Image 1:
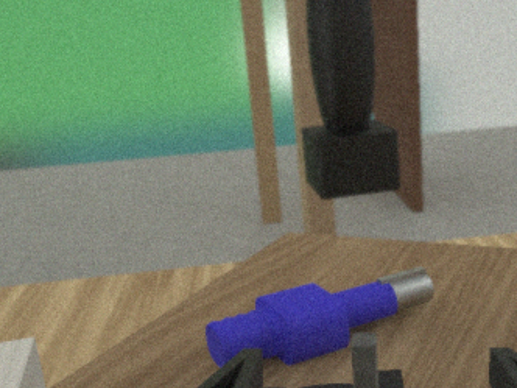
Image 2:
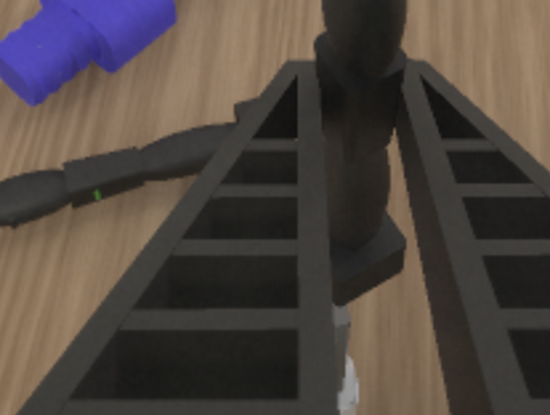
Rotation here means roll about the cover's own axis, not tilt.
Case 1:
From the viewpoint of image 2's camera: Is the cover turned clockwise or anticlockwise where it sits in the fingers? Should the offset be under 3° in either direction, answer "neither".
Anticlockwise
